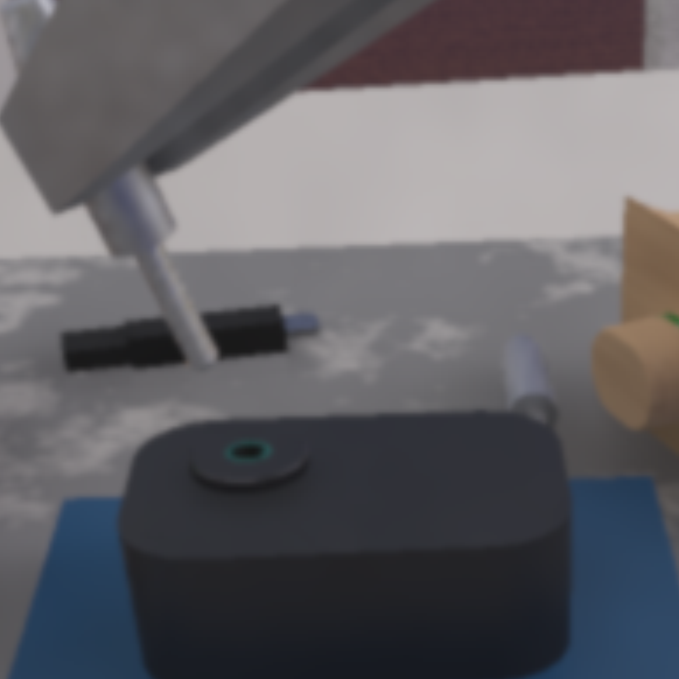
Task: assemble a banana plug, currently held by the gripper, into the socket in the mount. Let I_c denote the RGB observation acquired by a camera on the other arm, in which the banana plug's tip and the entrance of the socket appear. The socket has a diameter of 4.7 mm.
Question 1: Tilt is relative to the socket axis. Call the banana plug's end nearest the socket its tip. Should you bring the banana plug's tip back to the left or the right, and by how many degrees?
The left, 18°
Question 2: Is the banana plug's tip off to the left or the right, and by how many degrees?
The right, 18°
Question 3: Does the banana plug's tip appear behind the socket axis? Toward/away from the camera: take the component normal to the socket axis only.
No
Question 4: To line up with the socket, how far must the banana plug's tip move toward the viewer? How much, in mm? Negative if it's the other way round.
-3.7
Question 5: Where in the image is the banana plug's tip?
(205, 364)
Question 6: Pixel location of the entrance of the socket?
(248, 451)
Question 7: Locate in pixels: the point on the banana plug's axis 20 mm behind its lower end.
(136, 224)
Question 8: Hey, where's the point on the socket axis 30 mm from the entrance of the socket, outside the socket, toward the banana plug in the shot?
(221, 241)
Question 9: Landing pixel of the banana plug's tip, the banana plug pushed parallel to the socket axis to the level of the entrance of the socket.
(220, 466)
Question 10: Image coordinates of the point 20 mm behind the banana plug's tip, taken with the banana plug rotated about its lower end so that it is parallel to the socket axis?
(184, 213)
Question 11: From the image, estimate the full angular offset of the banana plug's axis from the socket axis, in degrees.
18°
